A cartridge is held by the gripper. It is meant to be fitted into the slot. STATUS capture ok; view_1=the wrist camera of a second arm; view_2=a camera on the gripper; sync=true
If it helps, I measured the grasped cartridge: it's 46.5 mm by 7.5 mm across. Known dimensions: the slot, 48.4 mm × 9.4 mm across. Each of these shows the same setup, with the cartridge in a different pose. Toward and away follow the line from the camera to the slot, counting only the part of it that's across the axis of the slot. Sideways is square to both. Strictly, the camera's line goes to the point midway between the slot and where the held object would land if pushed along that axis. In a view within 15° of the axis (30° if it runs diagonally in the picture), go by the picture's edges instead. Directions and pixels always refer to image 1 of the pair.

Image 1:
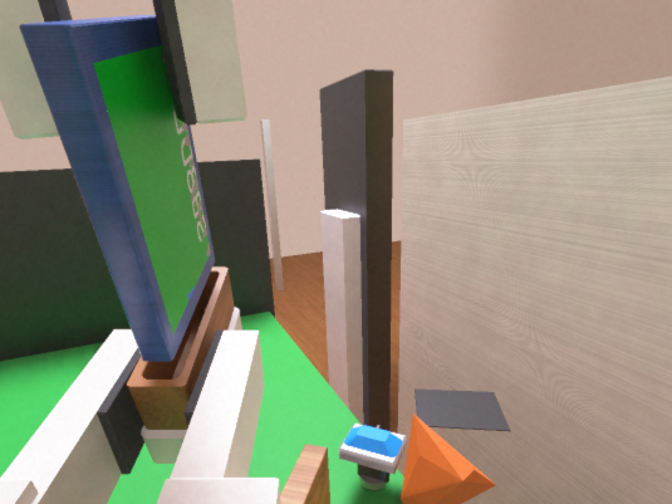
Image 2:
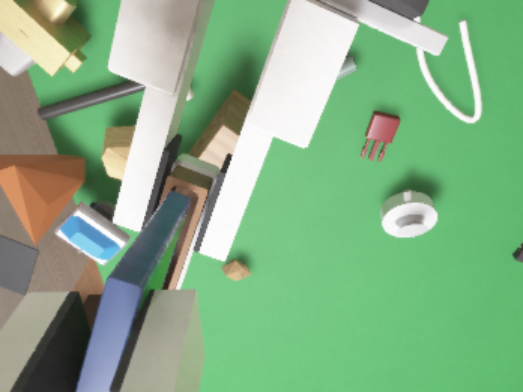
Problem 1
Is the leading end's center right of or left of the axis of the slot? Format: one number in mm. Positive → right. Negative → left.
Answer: 0

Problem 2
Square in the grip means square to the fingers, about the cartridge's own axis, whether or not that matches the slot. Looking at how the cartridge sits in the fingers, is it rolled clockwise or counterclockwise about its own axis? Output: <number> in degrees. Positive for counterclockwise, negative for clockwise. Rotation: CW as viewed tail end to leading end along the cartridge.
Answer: -22

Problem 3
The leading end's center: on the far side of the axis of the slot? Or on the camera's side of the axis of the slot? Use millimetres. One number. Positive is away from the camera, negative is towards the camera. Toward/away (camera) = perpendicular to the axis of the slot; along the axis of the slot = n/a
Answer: -1

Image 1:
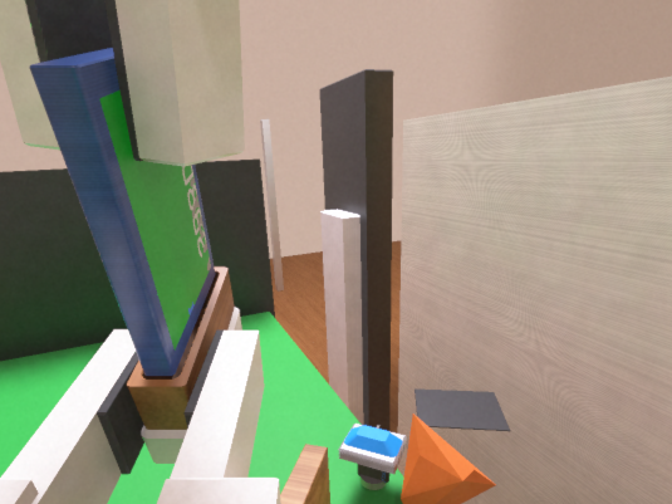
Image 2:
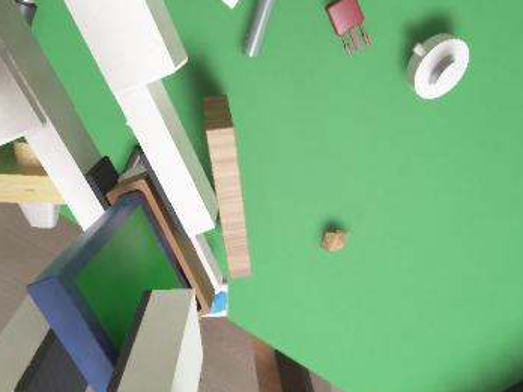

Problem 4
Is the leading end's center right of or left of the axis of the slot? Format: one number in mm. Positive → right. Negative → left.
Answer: 0

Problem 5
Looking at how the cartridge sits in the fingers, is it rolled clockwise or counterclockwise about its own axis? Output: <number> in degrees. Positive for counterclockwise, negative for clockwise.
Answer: 20

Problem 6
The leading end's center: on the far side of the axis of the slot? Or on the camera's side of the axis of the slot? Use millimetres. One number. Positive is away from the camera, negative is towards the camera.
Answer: -1

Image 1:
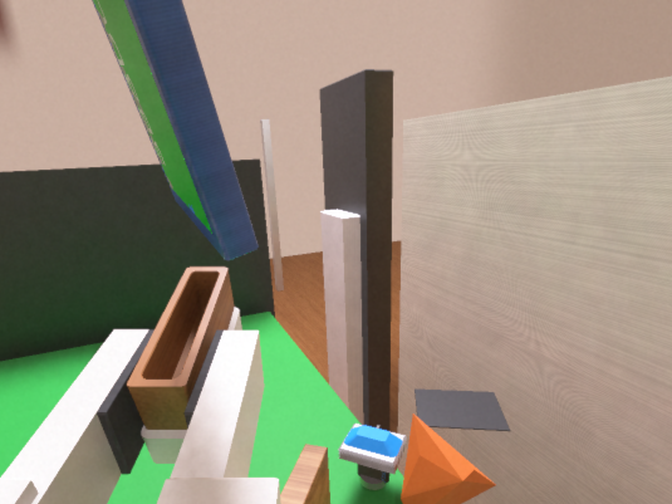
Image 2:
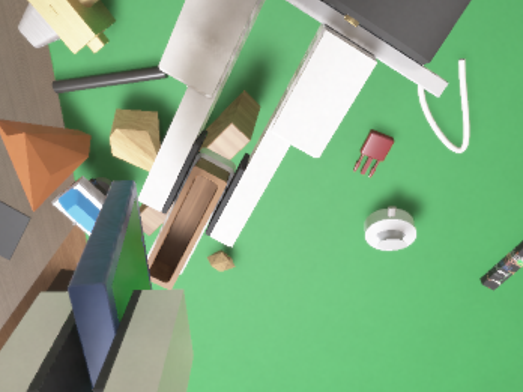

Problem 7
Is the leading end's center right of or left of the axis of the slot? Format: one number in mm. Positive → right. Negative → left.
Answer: 11

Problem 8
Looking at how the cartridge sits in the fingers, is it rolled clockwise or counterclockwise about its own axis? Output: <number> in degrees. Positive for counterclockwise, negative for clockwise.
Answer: 0
